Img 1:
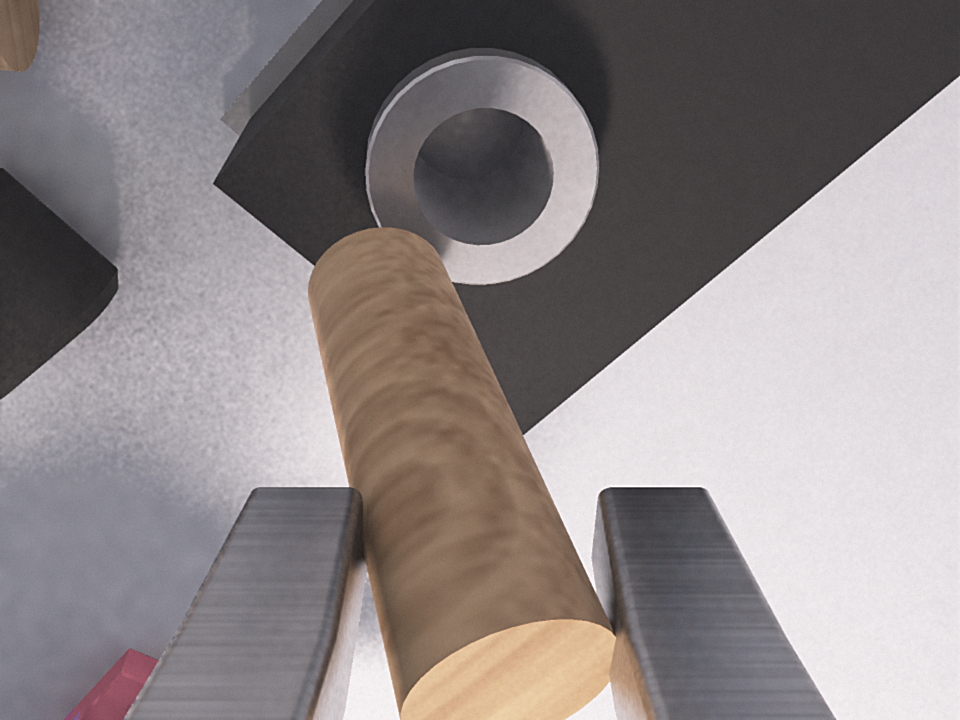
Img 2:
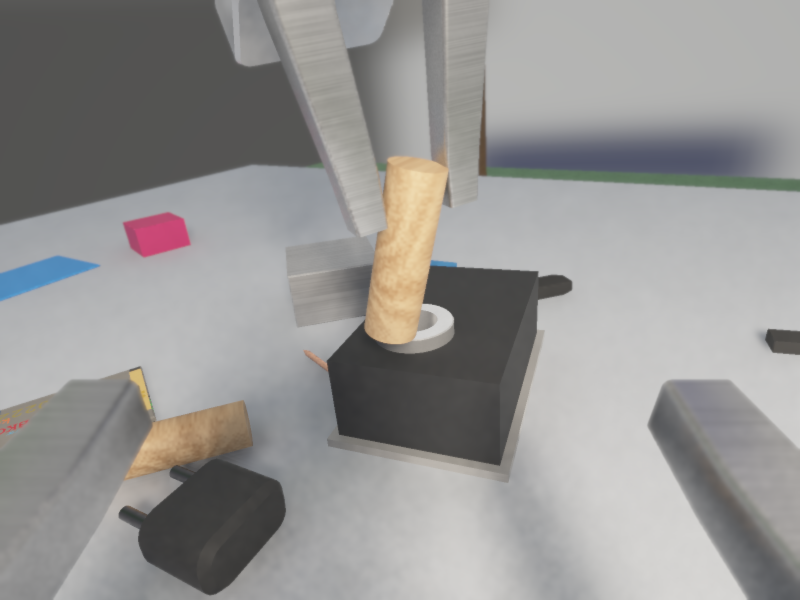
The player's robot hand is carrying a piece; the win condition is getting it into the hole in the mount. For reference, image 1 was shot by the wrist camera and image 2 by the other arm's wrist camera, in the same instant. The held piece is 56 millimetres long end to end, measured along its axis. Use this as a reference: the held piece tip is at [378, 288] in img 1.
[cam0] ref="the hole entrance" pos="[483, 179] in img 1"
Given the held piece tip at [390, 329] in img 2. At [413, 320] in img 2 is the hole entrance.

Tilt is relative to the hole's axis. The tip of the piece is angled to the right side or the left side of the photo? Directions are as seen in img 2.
It is angled to the left side.

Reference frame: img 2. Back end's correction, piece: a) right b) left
b

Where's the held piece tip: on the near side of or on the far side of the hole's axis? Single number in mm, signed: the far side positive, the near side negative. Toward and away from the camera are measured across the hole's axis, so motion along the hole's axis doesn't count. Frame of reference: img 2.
-16.6

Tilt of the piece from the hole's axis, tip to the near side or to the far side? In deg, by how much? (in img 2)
4° to the far side

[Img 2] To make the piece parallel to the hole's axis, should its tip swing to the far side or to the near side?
near side

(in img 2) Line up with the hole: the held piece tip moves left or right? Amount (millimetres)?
8.4 mm right
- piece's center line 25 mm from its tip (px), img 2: [401, 262]
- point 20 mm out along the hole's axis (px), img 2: [409, 270]
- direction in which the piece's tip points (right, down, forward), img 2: [-0.15, 0.87, 0.46]
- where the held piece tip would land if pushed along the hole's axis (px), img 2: [392, 344]
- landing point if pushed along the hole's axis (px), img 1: [378, 269]

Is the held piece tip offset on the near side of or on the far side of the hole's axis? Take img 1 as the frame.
far side

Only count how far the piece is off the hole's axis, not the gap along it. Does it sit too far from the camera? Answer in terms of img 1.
Yes.
